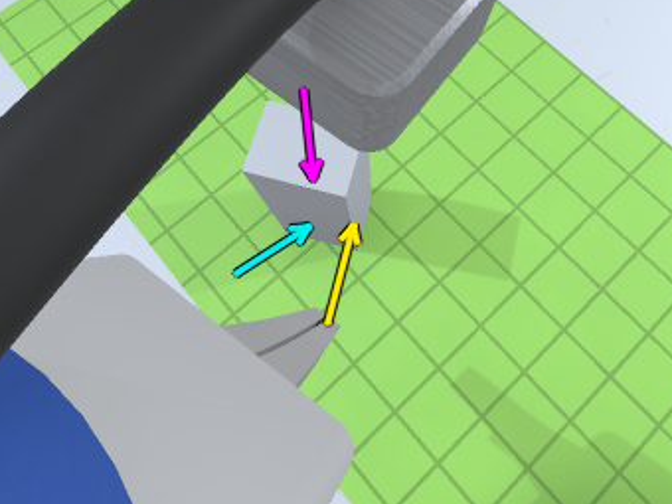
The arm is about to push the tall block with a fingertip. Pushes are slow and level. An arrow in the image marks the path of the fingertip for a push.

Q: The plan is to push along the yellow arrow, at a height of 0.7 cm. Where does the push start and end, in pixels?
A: From (327, 322) to (353, 225)

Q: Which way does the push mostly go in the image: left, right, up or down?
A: up

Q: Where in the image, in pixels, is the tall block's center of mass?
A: (319, 187)

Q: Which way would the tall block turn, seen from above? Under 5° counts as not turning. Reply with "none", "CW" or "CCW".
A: CCW
